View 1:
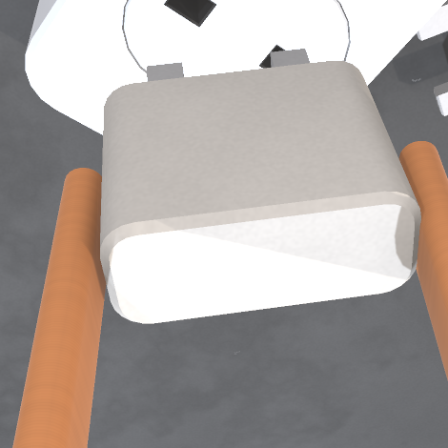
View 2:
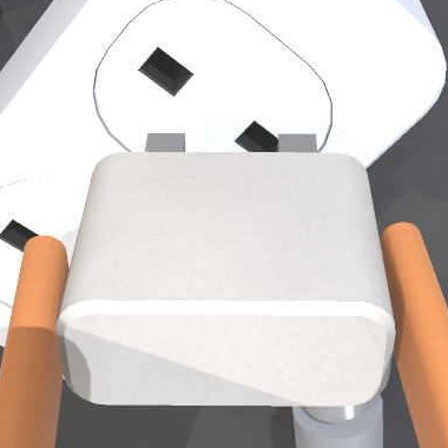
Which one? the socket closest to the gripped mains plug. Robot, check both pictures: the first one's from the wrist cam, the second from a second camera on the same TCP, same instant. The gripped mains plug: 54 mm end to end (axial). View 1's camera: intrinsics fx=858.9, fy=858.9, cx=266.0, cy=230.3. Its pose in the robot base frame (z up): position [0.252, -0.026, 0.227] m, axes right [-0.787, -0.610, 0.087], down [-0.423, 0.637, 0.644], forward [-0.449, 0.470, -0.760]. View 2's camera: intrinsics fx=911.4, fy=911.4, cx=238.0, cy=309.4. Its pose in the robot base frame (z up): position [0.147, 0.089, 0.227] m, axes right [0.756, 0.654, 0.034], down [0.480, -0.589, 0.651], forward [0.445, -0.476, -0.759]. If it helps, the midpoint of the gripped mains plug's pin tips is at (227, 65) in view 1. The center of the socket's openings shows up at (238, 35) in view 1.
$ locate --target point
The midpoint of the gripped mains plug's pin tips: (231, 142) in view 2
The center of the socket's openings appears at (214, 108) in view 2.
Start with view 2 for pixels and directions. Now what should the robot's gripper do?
Swing the gripped mains plug's tail end 2 degrees right, pivoting on its tip. Twist it 41 degrees clockwise, as seen from its tail end. Move the gripped mains plug 2.7 mm left. Then push it straight in.

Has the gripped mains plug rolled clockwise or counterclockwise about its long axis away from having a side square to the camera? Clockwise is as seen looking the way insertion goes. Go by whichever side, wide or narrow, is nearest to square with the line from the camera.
Counterclockwise
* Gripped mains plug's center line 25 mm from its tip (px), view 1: (242, 143)
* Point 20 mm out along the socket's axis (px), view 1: (245, 90)
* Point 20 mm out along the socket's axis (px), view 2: (216, 168)
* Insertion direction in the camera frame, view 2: [-0.03, -0.65, 0.76]
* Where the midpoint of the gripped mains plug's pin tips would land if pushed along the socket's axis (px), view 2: (229, 109)
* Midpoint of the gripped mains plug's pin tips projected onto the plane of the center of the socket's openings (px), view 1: (223, 35)

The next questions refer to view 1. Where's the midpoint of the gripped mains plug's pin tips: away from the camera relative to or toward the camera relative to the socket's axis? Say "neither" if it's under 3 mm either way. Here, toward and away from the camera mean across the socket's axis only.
neither

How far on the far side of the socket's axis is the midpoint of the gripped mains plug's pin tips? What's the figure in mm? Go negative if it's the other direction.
-0.4
